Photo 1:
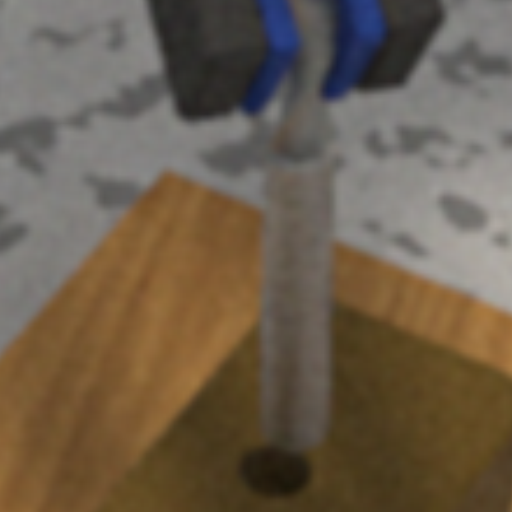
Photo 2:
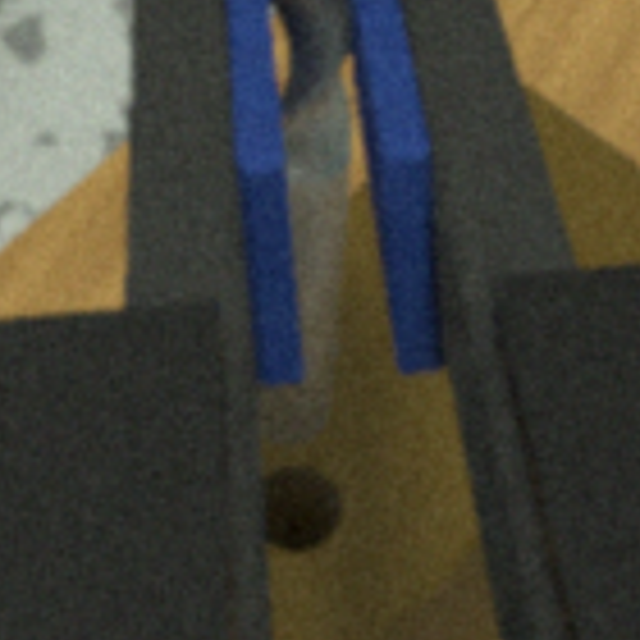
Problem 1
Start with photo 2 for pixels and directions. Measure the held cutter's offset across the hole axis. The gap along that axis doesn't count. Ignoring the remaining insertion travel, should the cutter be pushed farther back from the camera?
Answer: No.
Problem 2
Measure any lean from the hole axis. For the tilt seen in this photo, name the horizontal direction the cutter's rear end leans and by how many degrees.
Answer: Right, 4°
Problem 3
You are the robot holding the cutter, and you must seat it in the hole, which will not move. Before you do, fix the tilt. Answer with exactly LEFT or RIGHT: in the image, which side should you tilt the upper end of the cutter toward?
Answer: LEFT
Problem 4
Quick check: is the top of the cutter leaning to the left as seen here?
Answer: No.
